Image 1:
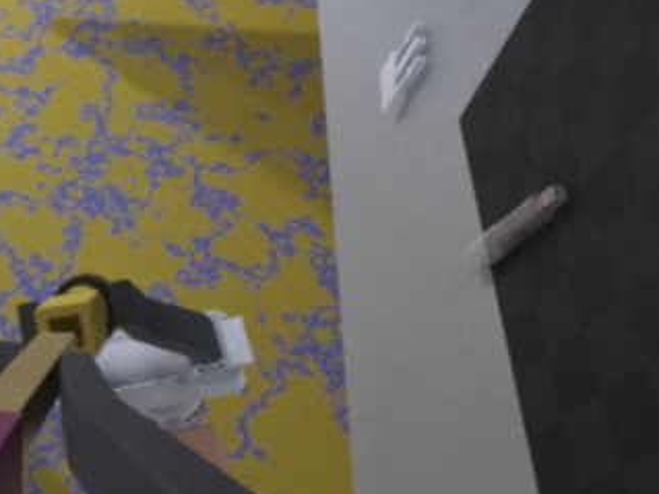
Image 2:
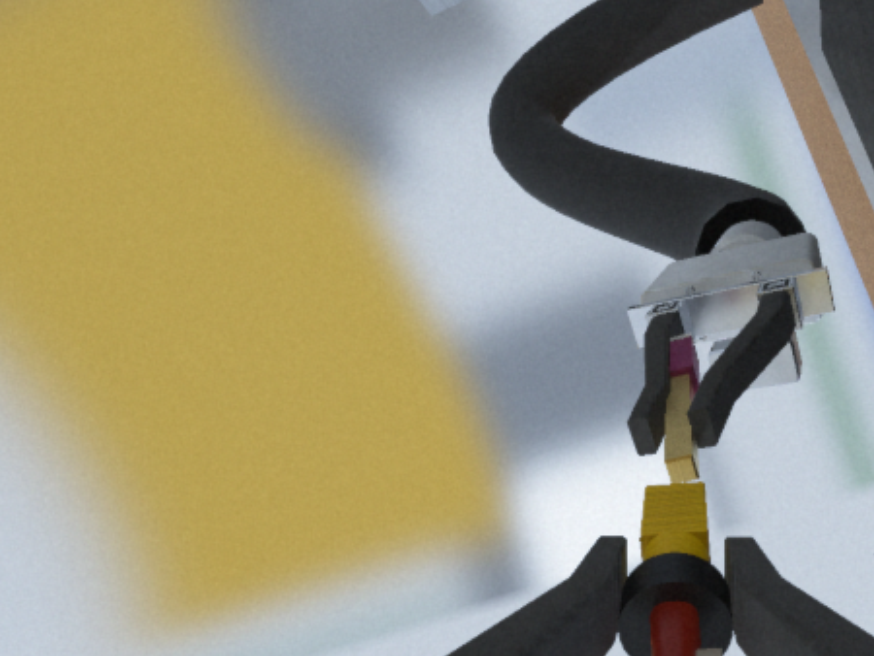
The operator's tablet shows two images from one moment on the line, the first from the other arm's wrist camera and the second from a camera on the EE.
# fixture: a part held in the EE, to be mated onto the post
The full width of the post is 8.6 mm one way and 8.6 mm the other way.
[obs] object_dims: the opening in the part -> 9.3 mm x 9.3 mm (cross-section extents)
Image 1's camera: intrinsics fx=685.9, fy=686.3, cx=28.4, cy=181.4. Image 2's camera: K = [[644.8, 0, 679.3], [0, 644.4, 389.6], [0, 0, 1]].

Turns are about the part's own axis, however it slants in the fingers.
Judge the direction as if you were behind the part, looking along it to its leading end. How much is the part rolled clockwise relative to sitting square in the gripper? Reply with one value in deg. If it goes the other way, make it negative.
-5
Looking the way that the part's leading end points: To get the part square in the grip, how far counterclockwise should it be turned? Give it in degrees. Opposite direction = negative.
-5
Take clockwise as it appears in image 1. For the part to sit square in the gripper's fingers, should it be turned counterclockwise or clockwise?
counterclockwise
